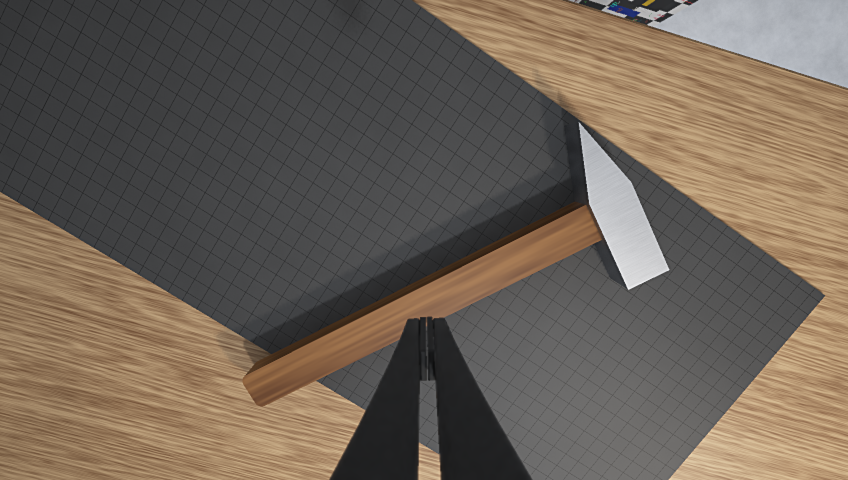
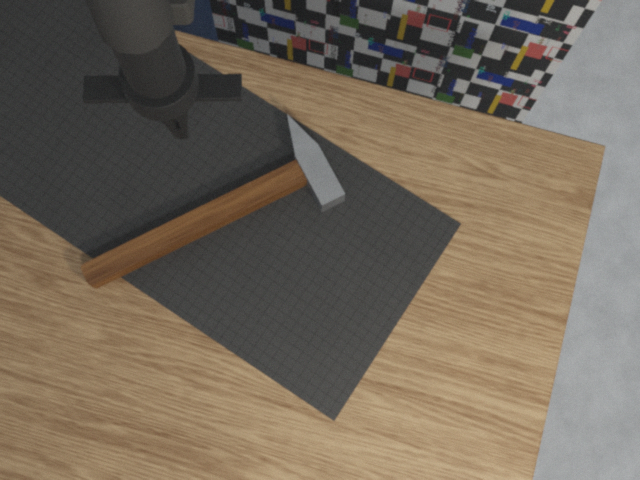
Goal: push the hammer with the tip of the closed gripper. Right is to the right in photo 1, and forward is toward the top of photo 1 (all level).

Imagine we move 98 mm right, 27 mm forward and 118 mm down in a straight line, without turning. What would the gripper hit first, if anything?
Nothing
